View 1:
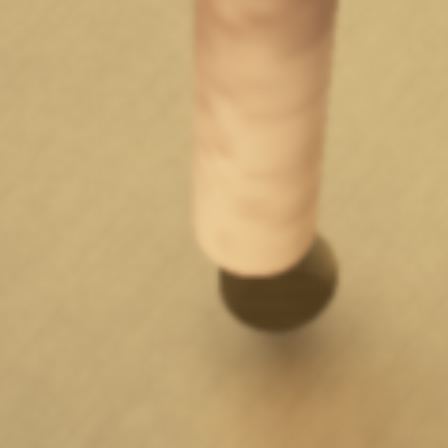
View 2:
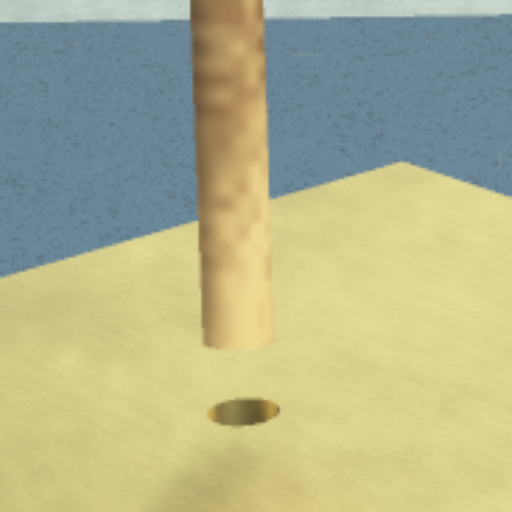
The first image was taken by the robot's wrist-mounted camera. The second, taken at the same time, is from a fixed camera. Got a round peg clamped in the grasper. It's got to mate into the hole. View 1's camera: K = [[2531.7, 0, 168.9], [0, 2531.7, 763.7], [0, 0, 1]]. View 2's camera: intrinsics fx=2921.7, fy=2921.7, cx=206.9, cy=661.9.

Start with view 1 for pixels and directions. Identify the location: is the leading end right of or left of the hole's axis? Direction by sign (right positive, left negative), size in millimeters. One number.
-0.6
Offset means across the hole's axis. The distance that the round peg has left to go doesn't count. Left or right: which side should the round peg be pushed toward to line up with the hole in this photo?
right
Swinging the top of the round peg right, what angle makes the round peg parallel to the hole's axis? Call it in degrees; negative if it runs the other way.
-8
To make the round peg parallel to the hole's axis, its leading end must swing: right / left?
Right
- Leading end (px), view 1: [255, 219]
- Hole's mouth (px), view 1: [278, 276]
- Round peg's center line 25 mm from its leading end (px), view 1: [265, 16]
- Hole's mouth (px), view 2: [243, 412]
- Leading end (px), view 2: [238, 342]
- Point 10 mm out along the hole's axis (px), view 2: [237, 333]
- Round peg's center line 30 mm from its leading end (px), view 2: [229, 85]
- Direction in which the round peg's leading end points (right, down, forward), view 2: [0.04, 0.94, 0.33]
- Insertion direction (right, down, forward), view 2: [0.07, 0.89, 0.45]
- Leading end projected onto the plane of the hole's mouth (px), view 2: [243, 414]
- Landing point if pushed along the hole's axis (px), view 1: [269, 279]
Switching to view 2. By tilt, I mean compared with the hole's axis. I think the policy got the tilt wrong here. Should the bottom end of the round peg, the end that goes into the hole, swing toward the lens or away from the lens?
away
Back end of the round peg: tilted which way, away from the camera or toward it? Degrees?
Away from the camera, 8°
